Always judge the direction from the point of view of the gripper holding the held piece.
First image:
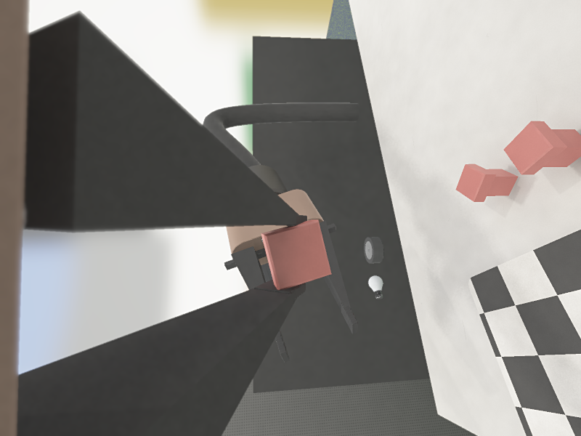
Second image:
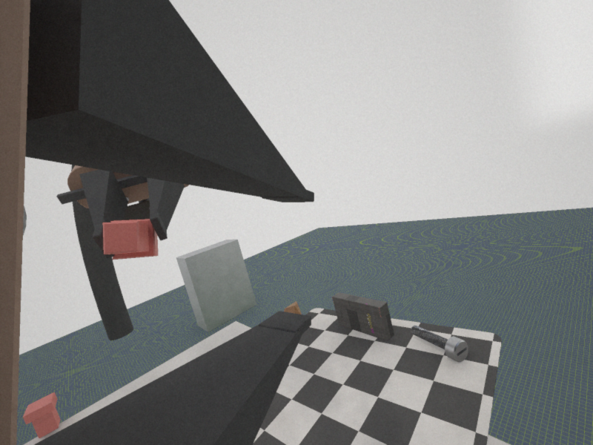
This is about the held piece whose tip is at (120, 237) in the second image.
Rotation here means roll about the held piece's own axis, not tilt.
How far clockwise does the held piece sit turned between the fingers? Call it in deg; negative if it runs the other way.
-16
